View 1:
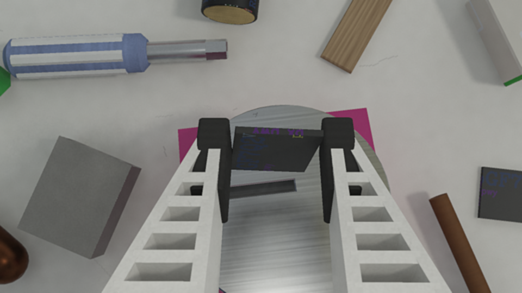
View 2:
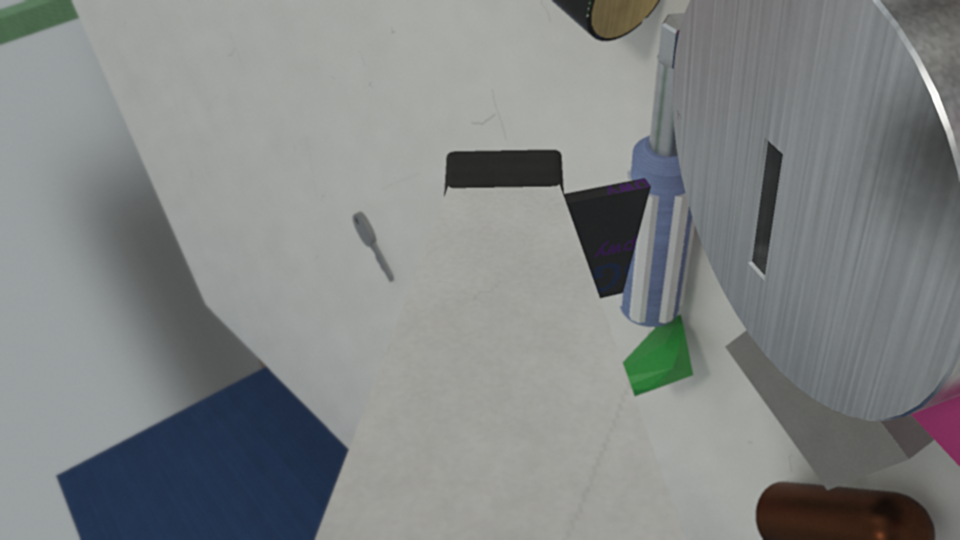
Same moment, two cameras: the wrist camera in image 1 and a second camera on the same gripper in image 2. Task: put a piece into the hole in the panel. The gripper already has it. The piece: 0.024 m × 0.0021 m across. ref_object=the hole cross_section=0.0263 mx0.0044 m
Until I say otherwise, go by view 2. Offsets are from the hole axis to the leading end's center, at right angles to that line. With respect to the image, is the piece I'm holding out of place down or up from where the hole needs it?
up
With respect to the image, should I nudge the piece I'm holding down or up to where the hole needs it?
down
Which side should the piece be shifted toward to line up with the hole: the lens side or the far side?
the far side
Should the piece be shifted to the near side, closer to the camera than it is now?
No
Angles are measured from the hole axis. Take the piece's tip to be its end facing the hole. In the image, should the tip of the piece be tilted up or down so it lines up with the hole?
up
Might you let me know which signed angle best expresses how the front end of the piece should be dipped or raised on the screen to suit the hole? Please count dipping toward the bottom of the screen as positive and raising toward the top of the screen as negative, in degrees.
-5°
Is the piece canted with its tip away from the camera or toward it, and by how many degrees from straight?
Tip away from the camera, 5°
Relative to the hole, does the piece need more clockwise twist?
No.
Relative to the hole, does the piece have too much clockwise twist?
Yes.
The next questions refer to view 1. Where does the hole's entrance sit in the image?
(259, 189)
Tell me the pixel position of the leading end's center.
(267, 168)
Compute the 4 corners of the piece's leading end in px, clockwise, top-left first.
(230, 163), (303, 166), (304, 172), (230, 169)
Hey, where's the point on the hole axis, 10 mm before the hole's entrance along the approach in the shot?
(258, 181)
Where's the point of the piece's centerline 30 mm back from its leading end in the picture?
(279, 134)
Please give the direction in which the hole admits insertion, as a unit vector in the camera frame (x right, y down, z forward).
[0.03, 0.34, 0.94]
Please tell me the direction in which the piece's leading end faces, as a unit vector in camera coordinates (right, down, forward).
[-0.10, 0.35, 0.93]
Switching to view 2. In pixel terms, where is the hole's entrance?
(764, 212)
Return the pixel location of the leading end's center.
(634, 238)
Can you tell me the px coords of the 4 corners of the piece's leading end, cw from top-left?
(645, 177), (652, 186), (623, 293), (618, 284)
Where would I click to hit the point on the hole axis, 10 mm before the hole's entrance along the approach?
(711, 228)
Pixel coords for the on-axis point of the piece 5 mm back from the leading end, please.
(606, 244)
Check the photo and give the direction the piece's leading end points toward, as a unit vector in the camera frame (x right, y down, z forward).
[0.94, -0.20, 0.29]
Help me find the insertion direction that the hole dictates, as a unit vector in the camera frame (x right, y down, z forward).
[0.93, -0.29, 0.21]
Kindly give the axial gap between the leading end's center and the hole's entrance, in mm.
24.5 mm
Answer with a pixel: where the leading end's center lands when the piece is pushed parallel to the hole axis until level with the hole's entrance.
(766, 196)
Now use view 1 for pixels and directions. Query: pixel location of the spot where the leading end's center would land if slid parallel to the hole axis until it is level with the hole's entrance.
(268, 188)
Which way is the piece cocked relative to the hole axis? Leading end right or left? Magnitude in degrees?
left, 7 deg
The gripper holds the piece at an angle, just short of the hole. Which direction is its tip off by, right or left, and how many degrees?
Left, 7 degrees
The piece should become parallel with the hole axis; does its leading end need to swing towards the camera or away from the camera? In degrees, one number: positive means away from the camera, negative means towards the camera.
0
